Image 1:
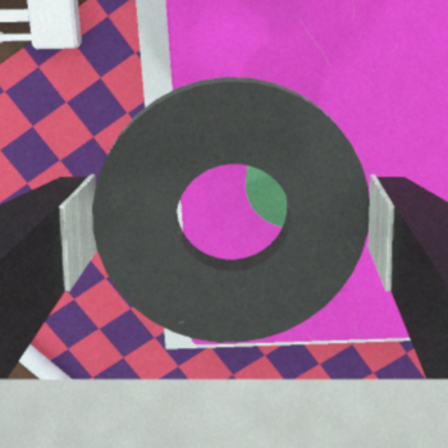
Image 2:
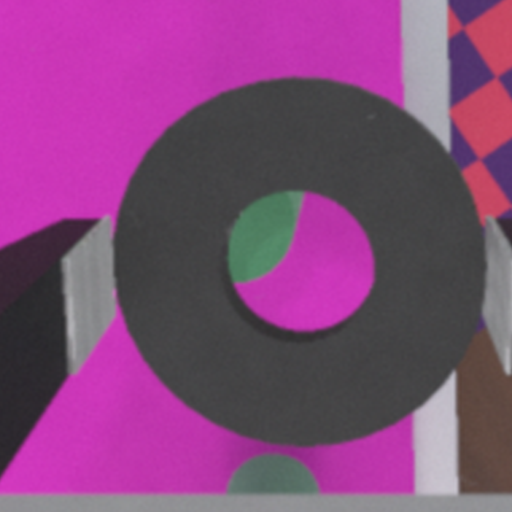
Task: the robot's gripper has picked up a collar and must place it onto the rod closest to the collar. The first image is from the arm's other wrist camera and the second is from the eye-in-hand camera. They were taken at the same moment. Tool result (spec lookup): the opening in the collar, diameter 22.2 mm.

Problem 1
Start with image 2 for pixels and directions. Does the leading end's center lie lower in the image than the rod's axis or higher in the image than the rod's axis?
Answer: lower

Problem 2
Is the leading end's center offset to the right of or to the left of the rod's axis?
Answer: right

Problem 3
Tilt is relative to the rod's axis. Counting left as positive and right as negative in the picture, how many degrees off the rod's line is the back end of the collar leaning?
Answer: 5.5°

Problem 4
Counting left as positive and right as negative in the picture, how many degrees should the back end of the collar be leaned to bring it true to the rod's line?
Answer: -5.5°
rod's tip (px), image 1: (291, 185)
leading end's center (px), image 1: (232, 208)
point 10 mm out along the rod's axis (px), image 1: (292, 200)
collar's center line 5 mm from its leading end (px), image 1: (233, 217)
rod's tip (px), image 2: (232, 222)
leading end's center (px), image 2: (301, 258)
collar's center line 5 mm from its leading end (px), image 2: (296, 266)
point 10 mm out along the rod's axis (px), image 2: (224, 235)
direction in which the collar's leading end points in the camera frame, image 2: [0.10, -0.15, 0.98]
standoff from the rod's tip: 18.9 mm
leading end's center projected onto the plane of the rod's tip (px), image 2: (306, 231)
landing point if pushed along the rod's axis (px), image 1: (236, 178)
